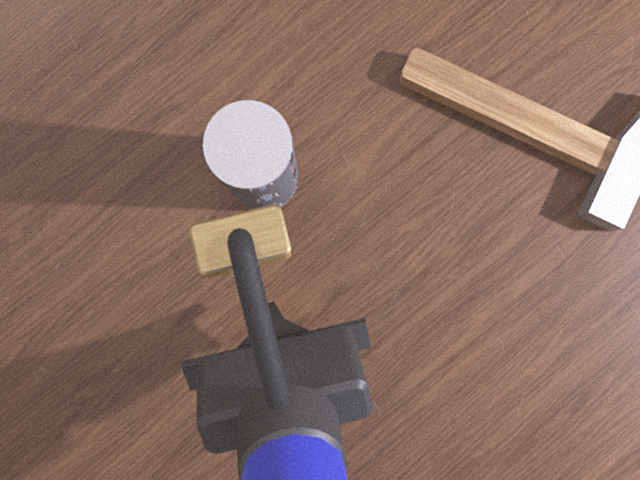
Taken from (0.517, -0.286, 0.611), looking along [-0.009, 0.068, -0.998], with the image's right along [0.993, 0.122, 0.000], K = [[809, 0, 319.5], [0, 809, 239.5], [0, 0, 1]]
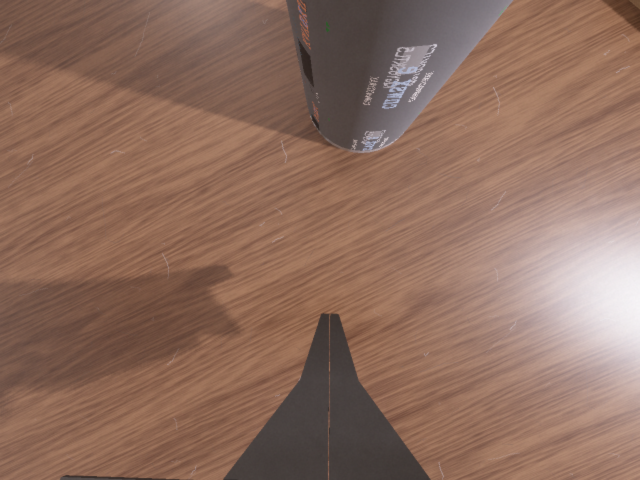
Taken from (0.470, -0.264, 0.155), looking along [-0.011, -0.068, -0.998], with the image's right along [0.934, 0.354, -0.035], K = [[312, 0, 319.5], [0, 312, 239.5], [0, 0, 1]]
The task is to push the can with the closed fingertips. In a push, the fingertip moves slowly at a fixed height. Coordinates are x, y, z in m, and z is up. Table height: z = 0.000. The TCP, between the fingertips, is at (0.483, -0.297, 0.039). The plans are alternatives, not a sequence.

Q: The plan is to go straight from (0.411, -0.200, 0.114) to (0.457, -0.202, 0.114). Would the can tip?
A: Yes

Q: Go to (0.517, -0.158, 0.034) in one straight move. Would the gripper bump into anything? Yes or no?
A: Yes

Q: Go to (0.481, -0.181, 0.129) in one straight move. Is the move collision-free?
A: No.
